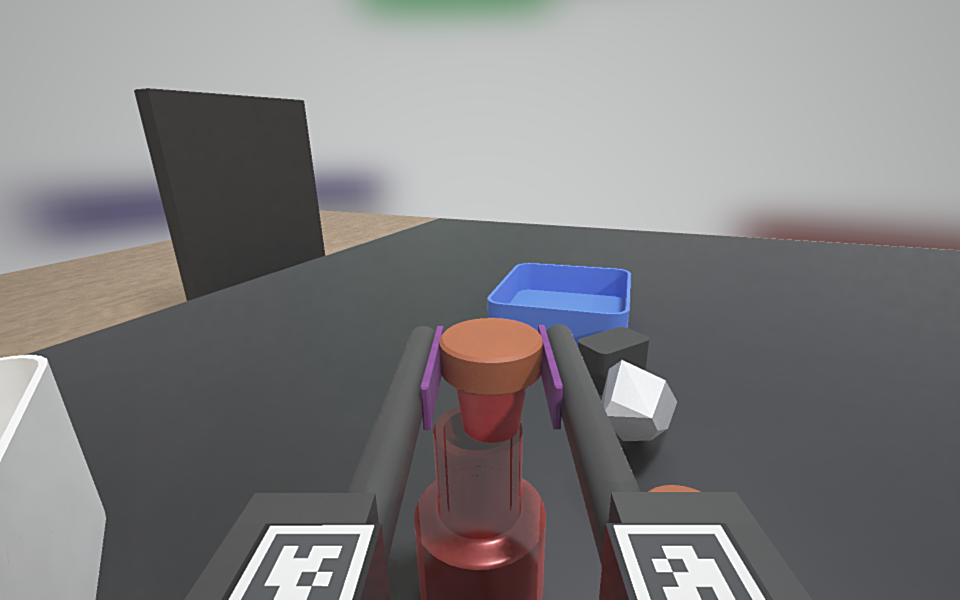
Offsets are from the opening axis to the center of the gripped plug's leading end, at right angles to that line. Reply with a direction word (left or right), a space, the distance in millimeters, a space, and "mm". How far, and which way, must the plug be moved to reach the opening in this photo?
left 5 mm
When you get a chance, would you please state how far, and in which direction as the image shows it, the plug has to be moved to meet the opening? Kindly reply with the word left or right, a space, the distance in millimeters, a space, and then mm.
left 5 mm
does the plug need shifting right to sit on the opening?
no
